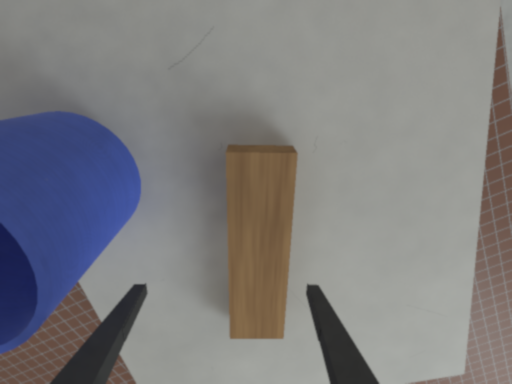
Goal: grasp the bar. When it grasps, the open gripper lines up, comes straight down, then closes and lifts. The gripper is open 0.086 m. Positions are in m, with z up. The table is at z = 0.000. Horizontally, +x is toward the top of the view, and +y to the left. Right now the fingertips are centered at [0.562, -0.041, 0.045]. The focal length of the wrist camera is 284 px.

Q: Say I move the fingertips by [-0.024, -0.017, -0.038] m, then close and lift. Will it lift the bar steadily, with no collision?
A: Yes.
